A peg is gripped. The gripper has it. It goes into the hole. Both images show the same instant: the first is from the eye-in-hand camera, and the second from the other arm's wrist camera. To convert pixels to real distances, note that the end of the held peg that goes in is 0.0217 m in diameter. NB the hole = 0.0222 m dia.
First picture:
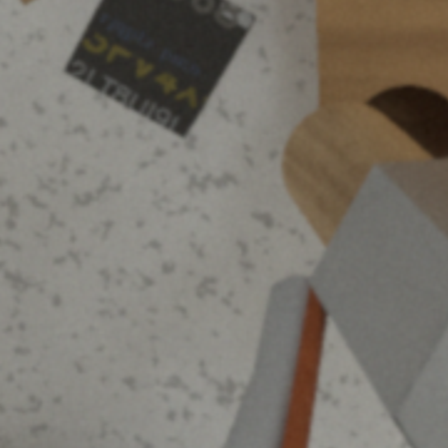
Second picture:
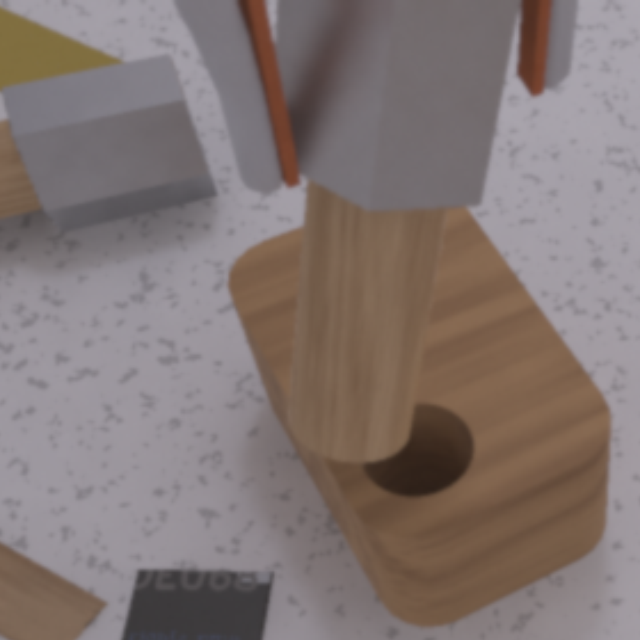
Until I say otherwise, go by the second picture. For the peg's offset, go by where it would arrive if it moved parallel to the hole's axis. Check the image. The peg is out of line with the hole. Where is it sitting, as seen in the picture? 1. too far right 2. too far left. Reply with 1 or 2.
2
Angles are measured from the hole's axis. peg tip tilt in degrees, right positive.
-17
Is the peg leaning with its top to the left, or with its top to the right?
Top to the right
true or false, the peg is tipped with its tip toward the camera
true
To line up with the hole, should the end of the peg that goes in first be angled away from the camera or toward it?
away
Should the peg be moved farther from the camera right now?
Yes
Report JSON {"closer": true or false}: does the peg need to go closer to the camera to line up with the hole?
{"closer": false}
